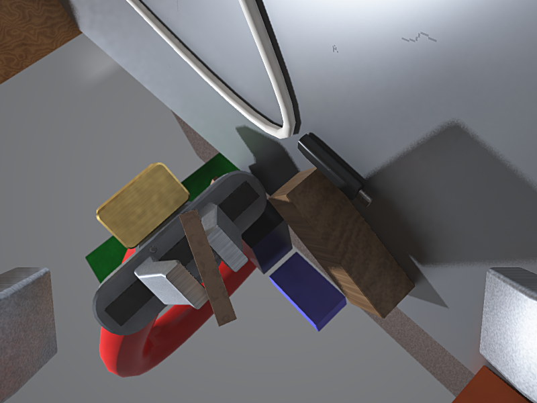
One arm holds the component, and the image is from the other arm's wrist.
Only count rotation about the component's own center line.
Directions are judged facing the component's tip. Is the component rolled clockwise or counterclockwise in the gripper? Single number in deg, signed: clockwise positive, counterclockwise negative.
+23.1
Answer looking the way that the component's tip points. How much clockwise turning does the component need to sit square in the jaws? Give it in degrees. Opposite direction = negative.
+23.1
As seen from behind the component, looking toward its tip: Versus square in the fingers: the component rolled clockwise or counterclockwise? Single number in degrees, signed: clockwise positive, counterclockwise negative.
-23.1
